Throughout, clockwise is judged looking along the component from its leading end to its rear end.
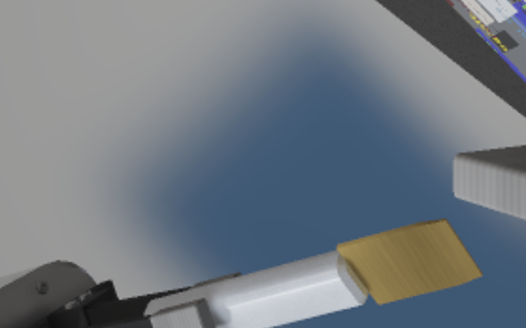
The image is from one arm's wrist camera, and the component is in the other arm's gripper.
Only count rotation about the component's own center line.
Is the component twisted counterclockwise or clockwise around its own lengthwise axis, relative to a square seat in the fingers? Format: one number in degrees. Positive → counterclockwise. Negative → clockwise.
29
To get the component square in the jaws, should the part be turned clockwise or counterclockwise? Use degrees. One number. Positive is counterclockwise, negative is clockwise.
-29
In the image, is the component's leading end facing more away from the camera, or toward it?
toward
